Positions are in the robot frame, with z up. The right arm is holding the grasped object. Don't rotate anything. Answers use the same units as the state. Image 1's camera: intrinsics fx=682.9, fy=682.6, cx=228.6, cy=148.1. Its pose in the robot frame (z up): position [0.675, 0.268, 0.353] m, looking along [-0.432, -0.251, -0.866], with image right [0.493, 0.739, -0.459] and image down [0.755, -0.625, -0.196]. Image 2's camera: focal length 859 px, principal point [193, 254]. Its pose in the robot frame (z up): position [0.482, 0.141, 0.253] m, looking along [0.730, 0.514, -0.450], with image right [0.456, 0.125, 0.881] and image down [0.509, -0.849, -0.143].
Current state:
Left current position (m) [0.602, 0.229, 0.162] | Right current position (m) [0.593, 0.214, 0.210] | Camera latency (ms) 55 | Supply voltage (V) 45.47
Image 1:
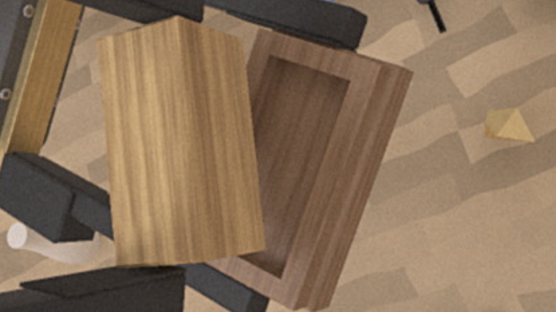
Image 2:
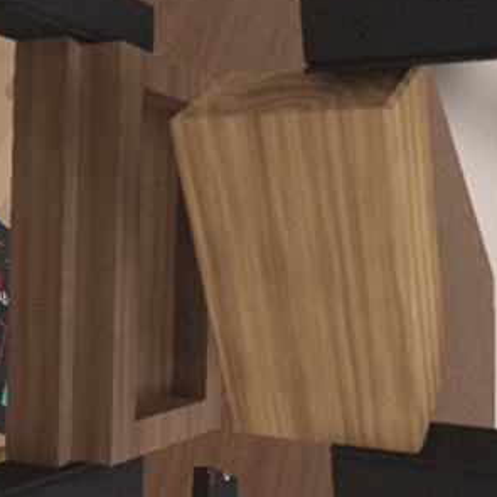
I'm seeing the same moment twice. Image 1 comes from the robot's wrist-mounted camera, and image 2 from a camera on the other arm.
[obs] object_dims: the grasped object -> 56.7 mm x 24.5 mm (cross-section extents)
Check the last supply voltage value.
45.47 V
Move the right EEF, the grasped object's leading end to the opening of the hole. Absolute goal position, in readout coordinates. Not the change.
[0.601, 0.221, 0.194]
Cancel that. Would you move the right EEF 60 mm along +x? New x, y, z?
[0.653, 0.214, 0.210]
